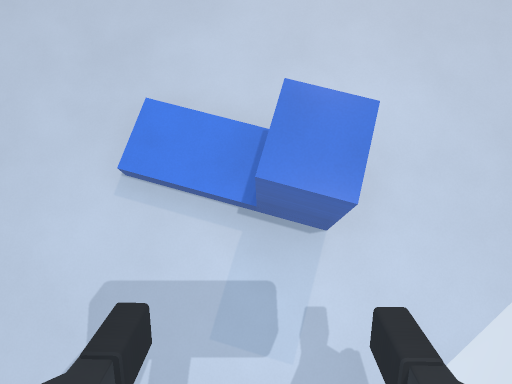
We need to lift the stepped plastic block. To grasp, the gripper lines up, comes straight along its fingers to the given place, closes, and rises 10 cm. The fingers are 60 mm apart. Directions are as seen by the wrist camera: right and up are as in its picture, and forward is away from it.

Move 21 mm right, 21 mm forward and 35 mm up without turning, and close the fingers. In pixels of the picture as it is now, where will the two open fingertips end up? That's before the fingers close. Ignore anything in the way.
(232, 194) and (413, 196)

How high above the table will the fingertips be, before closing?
54 mm

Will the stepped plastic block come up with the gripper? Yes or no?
No

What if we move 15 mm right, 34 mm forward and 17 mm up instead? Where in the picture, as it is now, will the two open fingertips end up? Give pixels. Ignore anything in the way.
(218, 242) and (381, 244)

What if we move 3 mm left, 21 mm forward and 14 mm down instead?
(159, 341) and (340, 344)
